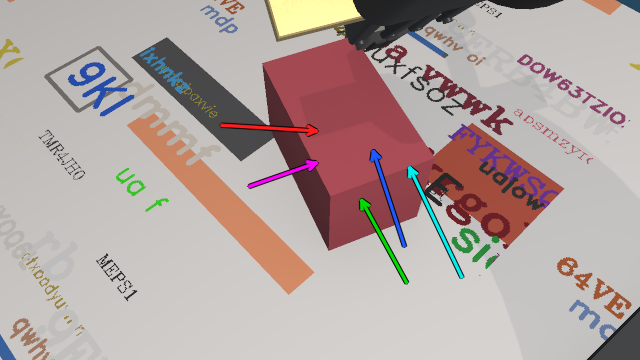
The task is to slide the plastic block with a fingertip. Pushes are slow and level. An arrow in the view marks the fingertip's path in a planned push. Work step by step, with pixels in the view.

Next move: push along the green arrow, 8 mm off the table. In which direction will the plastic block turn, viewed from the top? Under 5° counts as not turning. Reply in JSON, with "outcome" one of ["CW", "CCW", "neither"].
Center of mass: [341, 141]
Path: [406, 282] to [361, 200]
The line of the push goes through the center of mass.
That leaves almost no lever to turn it.
Answer: {"outcome": "neither"}
